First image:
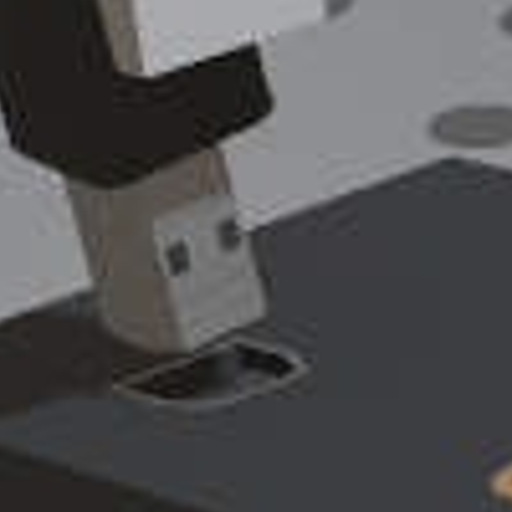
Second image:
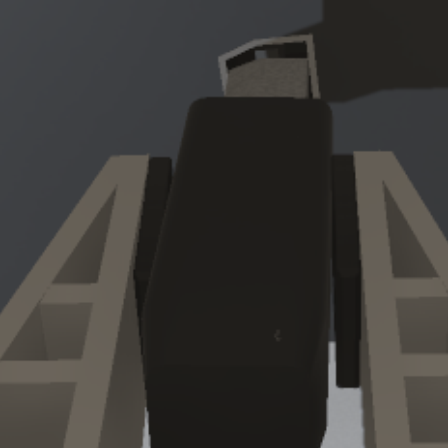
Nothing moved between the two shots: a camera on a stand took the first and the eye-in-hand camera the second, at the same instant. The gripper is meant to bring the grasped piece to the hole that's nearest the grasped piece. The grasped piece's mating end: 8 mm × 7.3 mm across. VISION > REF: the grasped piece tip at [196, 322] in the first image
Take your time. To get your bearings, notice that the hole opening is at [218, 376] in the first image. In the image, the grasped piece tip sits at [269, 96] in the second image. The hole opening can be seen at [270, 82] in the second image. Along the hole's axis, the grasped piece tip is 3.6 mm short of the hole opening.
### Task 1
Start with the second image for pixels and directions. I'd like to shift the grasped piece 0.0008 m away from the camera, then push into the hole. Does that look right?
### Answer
Not yet. Swing the grasped piece's back end 3° right and 7° away from the camera, pivoting on its tip. Roll it 5° counterclockwise, as seen from its back end. Then make that move, and push it straight in.
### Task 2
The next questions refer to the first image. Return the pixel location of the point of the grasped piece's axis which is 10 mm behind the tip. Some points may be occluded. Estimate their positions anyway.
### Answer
[152, 166]
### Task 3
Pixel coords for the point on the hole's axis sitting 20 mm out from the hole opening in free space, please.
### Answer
[160, 47]
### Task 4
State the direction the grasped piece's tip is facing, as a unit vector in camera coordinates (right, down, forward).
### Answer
[0.24, 0.87, 0.42]
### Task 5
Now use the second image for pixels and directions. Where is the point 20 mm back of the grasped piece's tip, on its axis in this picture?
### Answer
[256, 205]
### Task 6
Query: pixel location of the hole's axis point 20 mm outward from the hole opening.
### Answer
[268, 210]
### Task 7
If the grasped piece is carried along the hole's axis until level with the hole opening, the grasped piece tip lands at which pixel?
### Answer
[269, 75]
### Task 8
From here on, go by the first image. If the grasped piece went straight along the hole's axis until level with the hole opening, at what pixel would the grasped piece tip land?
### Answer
[206, 380]
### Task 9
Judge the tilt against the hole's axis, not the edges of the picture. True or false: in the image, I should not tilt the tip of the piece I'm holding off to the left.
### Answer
False
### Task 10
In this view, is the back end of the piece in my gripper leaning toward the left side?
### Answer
Yes
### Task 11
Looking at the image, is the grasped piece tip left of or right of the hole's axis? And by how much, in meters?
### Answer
0.0007 m left
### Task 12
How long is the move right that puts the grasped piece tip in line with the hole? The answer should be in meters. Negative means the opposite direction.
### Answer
+0.0007
